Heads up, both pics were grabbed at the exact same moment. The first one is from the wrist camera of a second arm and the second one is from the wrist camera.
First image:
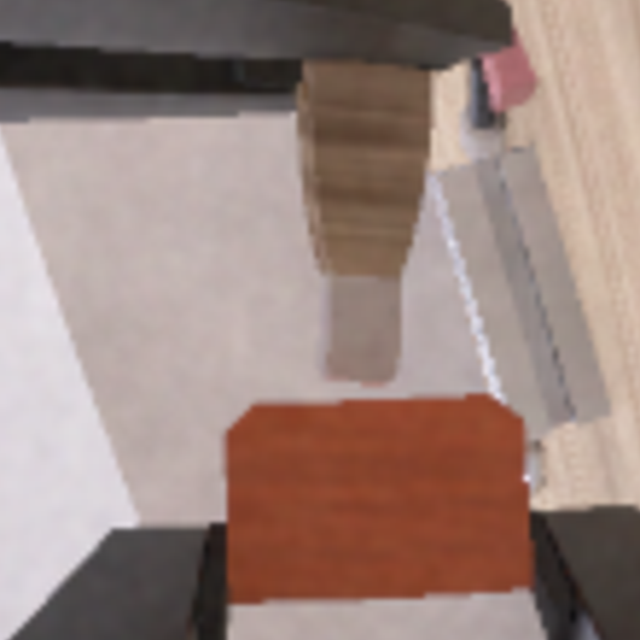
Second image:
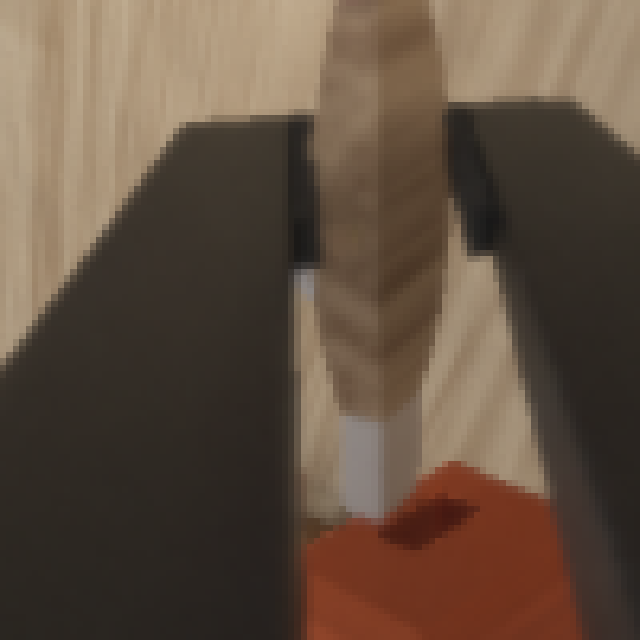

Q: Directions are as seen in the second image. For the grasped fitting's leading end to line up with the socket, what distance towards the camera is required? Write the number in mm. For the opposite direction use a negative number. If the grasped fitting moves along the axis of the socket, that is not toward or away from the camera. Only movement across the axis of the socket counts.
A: 0.1

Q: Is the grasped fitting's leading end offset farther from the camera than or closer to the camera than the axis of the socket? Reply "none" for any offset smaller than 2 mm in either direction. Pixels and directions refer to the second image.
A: none

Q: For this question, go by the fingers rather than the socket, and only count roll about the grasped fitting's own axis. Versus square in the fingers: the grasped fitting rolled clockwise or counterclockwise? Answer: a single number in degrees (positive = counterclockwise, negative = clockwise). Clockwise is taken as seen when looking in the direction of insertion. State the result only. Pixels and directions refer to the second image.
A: -31

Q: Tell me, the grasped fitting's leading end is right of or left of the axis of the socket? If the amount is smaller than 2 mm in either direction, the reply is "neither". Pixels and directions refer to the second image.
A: Left

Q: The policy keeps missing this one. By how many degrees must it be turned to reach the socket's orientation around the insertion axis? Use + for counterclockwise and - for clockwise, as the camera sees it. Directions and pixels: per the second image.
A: -15°

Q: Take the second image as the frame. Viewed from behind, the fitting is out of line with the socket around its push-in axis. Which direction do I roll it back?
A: Clockwise

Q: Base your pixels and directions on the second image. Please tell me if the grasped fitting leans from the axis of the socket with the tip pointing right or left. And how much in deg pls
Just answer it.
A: 1° left

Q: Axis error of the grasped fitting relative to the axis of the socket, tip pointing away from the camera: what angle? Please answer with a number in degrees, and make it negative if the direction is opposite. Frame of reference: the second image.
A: -4

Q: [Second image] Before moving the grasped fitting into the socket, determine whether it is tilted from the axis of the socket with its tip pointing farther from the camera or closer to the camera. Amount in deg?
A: 4° closer

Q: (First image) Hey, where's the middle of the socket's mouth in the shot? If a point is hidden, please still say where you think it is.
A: (386, 402)

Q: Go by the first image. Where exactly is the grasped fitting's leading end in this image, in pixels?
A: (358, 381)

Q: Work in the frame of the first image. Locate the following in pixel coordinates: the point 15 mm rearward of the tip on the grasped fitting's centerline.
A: (362, 221)

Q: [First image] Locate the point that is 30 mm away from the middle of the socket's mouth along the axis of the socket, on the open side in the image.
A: (372, 77)

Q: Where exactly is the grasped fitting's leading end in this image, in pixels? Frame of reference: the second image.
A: (382, 501)

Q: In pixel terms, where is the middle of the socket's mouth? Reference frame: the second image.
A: (427, 519)

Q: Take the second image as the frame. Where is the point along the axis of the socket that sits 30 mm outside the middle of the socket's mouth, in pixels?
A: (423, 206)

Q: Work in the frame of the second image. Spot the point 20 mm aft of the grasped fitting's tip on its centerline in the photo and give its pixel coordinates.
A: (382, 289)

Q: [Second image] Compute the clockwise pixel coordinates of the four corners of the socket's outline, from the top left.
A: (374, 530), (440, 489), (479, 507), (414, 550)

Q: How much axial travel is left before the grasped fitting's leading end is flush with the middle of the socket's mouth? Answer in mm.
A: 2.0 mm

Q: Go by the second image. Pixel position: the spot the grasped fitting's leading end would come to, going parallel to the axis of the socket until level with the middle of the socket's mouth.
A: (382, 520)

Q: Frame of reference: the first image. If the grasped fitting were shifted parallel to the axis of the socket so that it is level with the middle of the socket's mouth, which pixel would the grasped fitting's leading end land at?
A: (358, 403)
